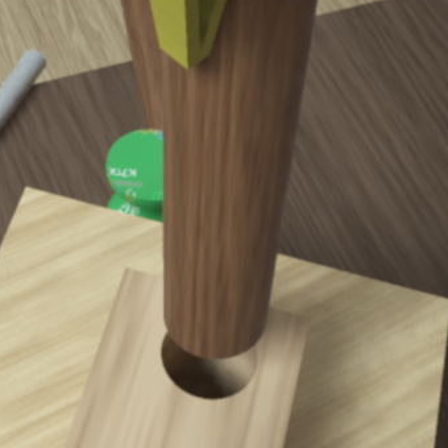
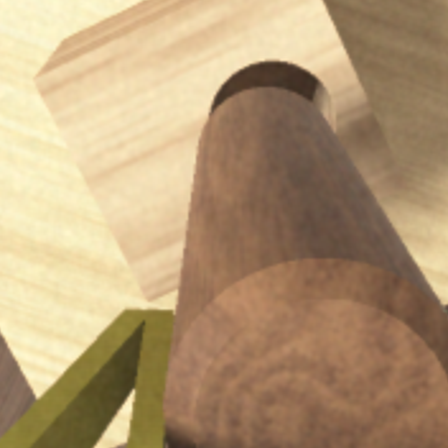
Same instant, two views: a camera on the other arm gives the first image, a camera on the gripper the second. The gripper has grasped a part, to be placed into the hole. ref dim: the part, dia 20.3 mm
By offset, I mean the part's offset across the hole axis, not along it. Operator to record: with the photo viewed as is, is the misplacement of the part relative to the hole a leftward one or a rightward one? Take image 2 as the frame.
Leftward
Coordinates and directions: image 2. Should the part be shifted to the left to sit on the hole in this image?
No
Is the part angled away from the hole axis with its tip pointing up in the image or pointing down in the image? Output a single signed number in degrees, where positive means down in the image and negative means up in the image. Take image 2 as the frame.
+6
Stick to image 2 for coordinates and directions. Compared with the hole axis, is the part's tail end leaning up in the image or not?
yes
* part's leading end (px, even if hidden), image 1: (214, 319)
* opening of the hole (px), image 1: (209, 354)
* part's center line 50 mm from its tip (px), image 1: (227, 151)
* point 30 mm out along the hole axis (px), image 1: (227, 284)
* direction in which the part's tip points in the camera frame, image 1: [0.06, 0.60, 0.80]
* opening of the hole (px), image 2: (272, 123)
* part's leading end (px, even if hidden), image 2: (266, 154)
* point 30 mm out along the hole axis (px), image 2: (282, 177)
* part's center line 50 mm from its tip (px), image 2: (283, 235)
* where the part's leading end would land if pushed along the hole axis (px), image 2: (261, 123)
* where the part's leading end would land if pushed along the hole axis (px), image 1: (203, 359)
